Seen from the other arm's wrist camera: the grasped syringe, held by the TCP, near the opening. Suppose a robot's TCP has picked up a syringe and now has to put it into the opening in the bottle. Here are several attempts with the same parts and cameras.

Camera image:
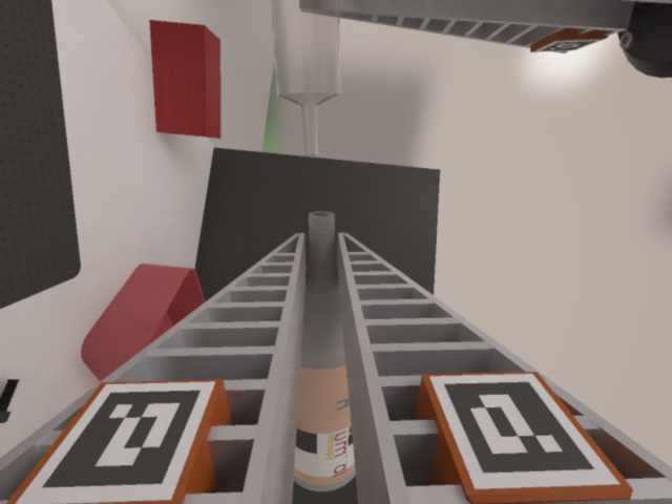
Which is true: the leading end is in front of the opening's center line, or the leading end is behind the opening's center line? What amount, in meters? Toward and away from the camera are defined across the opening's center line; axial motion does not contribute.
0.0044 m in front
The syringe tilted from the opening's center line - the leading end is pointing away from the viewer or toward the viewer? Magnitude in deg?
2° away
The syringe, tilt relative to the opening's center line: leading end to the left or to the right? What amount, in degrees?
2° right
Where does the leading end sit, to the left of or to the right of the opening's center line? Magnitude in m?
0.0033 m left
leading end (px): (311, 154)
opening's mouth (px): (321, 214)
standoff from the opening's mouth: 0.0217 m

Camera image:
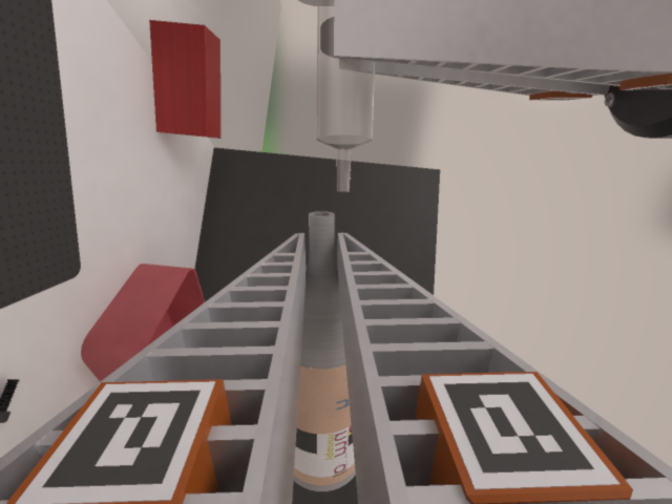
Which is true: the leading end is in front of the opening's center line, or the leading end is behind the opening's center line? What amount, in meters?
0.0012 m behind
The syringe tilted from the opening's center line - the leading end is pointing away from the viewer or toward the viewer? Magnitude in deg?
10° toward
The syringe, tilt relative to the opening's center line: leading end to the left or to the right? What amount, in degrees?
1° left
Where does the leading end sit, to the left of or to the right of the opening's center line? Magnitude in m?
0.0080 m right
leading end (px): (343, 191)
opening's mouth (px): (321, 214)
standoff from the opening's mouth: 0.0083 m

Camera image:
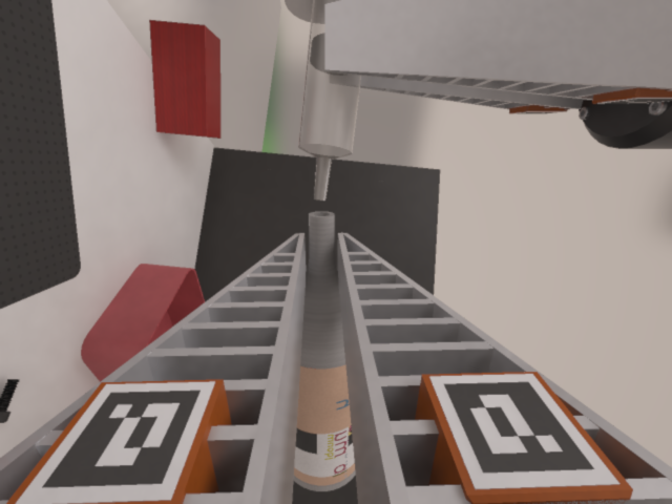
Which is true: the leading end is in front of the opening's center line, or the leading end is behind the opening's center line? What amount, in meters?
0.0023 m behind
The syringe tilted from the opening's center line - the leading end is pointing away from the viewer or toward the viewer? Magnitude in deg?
13° toward
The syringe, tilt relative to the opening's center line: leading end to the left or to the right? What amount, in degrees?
7° left
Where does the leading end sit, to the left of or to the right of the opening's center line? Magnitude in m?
0.0008 m left
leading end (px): (319, 200)
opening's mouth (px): (321, 214)
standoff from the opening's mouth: 0.0050 m

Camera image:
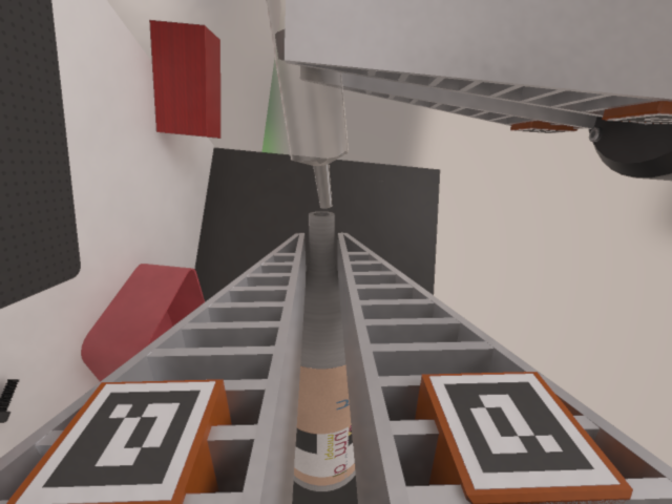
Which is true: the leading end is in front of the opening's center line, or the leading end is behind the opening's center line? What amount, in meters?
0.0010 m in front
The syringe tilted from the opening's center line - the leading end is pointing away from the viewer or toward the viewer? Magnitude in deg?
3° away
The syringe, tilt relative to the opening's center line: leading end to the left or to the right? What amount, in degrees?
7° right
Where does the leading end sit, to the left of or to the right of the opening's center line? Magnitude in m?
0.0017 m right
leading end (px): (326, 206)
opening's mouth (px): (321, 214)
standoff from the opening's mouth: 0.0031 m

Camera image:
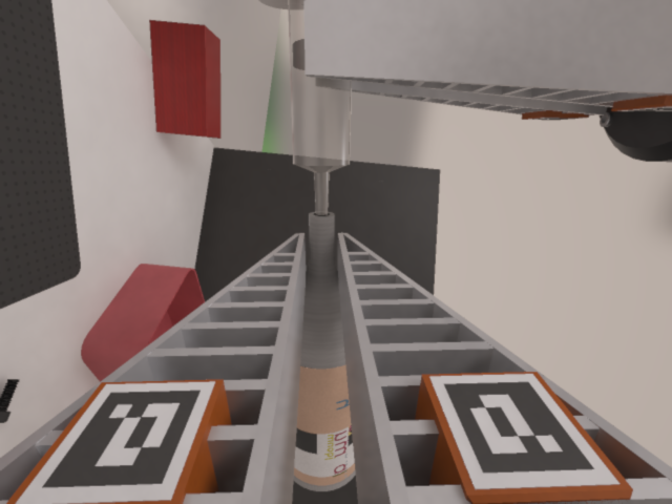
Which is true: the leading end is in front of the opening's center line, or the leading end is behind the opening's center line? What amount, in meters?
0.0000 m
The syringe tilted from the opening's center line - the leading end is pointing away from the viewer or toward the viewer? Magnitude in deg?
0°
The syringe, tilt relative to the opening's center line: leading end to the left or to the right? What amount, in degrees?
0°
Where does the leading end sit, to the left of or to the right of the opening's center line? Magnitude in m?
0.0000 m
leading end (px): (321, 213)
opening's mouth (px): (321, 214)
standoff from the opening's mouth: 0.0002 m

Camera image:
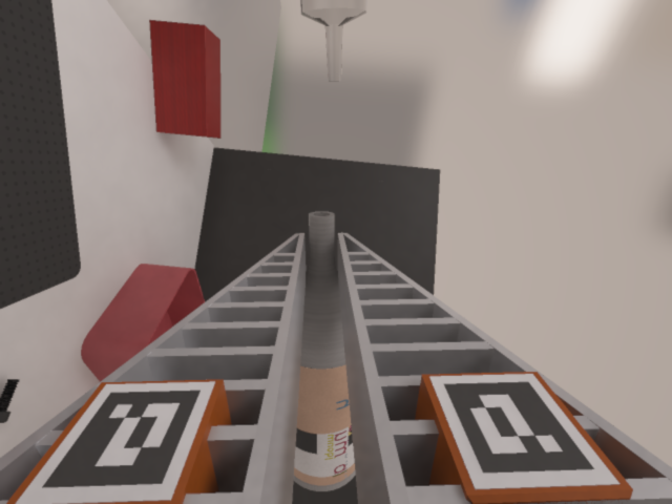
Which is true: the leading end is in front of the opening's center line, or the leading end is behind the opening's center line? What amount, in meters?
0.0016 m behind
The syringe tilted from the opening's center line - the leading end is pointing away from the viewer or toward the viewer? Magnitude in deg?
9° away
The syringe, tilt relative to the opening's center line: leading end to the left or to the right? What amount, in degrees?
2° right
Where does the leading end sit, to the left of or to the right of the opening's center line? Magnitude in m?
0.0045 m right
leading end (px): (334, 81)
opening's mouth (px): (321, 214)
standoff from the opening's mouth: 0.0450 m

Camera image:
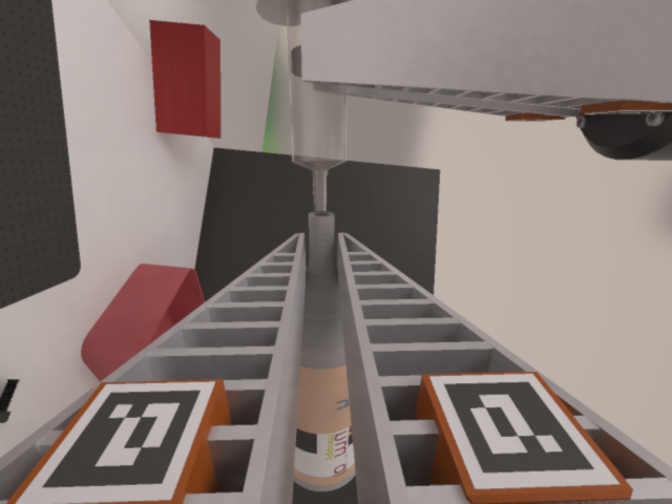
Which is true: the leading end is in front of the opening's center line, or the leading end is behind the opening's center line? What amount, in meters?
0.0040 m behind
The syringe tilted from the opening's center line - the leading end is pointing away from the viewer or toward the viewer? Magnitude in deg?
6° toward
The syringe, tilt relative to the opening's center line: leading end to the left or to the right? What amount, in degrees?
1° right
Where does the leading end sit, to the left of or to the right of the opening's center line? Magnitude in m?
0.0005 m left
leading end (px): (320, 210)
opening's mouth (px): (321, 214)
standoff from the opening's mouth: 0.0004 m

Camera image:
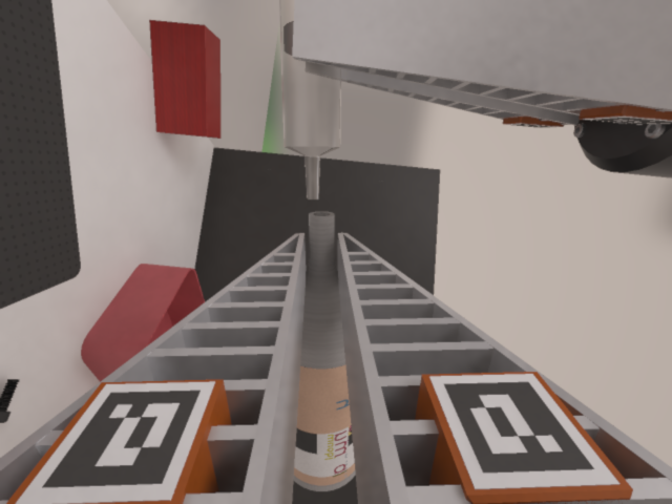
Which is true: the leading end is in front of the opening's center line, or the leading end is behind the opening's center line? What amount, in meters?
0.0015 m behind
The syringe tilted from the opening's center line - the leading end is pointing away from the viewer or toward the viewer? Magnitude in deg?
3° toward
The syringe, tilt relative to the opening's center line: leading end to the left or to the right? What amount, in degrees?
0°
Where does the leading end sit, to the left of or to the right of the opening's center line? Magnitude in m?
0.0033 m left
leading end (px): (312, 198)
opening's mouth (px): (321, 214)
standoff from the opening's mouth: 0.0056 m
